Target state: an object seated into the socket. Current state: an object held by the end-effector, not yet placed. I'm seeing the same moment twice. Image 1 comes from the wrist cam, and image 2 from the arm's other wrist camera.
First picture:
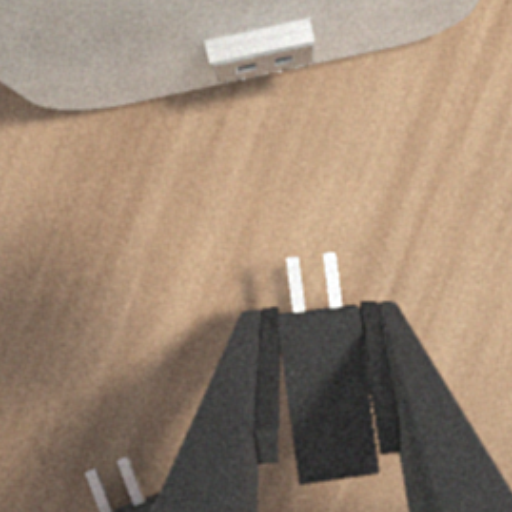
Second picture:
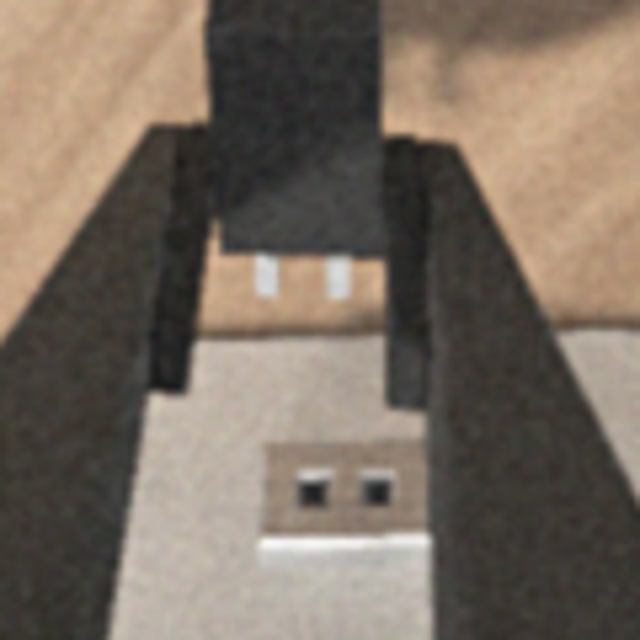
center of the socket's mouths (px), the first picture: [265, 64]
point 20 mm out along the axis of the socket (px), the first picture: [300, 210]
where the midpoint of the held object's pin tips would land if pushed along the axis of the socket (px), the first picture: [265, 66]
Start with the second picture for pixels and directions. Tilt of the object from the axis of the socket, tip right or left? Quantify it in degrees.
6 deg left
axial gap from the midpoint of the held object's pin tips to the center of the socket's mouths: 26.2 mm
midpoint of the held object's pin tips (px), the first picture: [310, 255]
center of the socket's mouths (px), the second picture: [345, 490]
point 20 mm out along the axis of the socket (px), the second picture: [314, 345]
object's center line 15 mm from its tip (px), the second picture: [299, 154]
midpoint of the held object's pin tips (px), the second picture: [303, 287]
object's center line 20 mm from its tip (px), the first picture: [329, 399]
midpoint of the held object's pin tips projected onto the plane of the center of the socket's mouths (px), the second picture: [345, 481]
